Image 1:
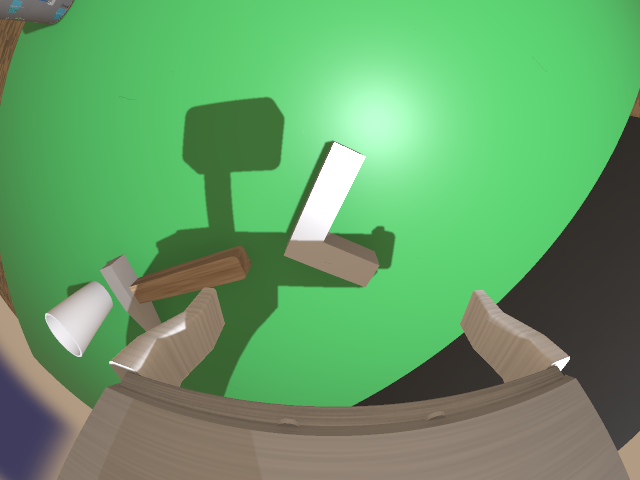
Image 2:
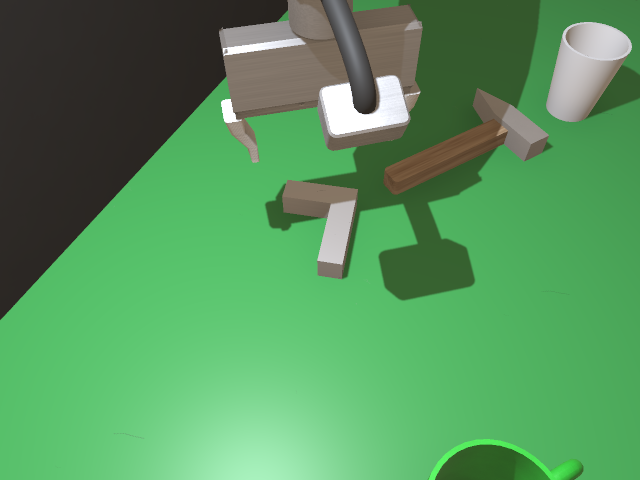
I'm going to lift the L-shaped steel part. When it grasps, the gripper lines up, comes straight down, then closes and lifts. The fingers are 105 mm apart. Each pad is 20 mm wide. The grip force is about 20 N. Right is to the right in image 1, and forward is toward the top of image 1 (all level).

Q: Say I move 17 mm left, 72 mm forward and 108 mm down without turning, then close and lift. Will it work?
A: No

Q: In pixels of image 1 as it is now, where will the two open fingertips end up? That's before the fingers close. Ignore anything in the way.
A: [242, 125] and [389, 125]

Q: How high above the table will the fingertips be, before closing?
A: 8 mm
